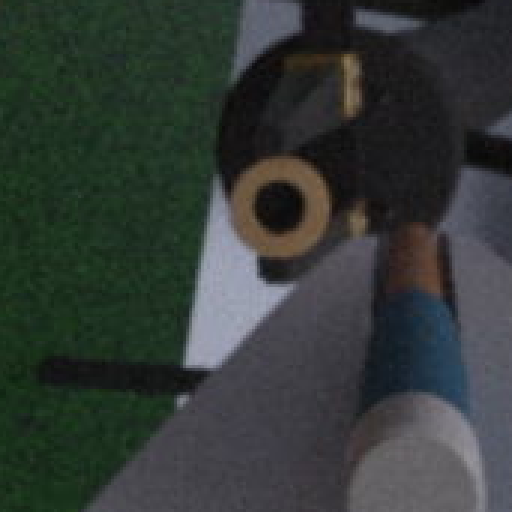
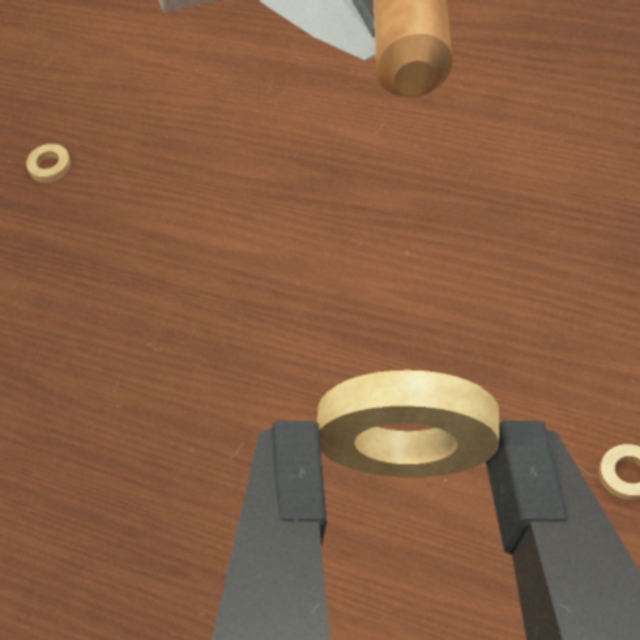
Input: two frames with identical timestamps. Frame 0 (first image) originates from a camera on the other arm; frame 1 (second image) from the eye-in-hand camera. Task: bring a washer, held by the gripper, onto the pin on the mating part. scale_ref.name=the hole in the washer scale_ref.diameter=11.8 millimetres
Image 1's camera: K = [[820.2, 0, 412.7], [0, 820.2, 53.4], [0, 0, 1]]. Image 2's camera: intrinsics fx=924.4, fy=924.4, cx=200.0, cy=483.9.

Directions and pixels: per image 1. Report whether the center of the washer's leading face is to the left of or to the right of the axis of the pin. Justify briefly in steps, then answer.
Leading end at (279, 207), pin at (413, 242)
Gap along the axis ≈ 23.1 mm
Pushed straight on, it lands at (258, 228)
Its miss has a component of 154.9 px left
Scale that way ≈ 5.48 px/mm
Offset = 154.9 / 5.48 = 28.3 mm
=> left

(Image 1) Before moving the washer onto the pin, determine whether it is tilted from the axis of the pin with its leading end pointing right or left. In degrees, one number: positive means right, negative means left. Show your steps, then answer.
Leading end at (279, 207)
10 mm back along its center line: (280, 202)
If it were straight, that would be at (286, 200)
The difference has a component of 5.6 px left
At about 4.49 px/mm, that's 5.6 / 4.49 = 1.2 mm
Its tail end leans asin(1.2 / 10) = 7° that way, so its leading end points right
=> 7

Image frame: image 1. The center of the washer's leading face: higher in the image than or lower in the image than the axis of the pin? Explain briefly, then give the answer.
Leading end at (279, 207), pin at (413, 242)
Gap along the axis ≈ 23.1 mm
Pushed straight on, it lands at (258, 228)
Its miss has a component of 14.8 px toward the top of the picture
Scale that way ≈ 5.51 px/mm
Offset = 14.8 / 5.51 = 2.7 mm
=> higher

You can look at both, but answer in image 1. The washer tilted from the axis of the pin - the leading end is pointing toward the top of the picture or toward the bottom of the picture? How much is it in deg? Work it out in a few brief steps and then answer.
Leading end at (279, 207)
10 mm back along its center line: (280, 202)
If it were straight, that would be at (286, 200)
The difference has a component of 2.4 px toward the bottom of the picture
At about 4.51 px/mm, that's 2.4 / 4.51 = 0.5 mm
Its tail end leans asin(0.5 / 10) = 3° that way, so its leading end points toward the top of the picture
=> 3° up
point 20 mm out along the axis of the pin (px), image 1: (413, 223)
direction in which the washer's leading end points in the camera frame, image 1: [0.12, -0.08, -0.99]
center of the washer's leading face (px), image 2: (406, 410)
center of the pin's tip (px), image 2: (414, 78)
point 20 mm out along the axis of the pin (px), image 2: (425, 222)
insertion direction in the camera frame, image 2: [0.06, -0.88, 0.46]
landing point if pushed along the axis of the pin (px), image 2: (398, 262)

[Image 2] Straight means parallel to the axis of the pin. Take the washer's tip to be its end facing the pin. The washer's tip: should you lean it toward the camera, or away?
away

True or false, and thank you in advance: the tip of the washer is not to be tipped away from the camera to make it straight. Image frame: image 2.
False
